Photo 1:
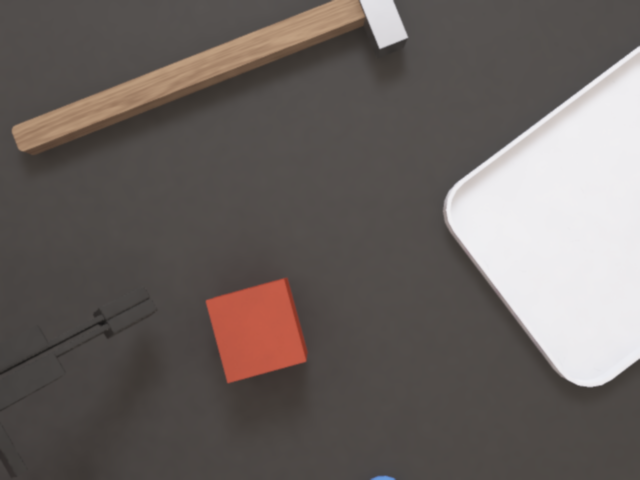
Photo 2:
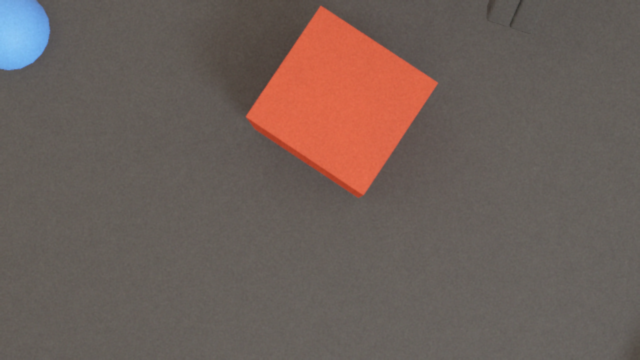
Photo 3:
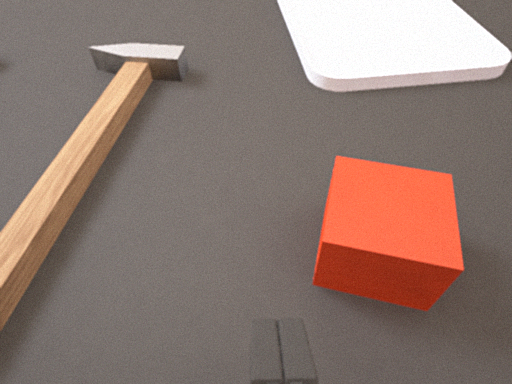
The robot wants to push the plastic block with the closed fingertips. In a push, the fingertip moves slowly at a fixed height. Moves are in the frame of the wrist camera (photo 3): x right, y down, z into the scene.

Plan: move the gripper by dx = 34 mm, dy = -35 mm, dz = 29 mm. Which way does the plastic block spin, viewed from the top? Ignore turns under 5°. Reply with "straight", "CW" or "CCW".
CW
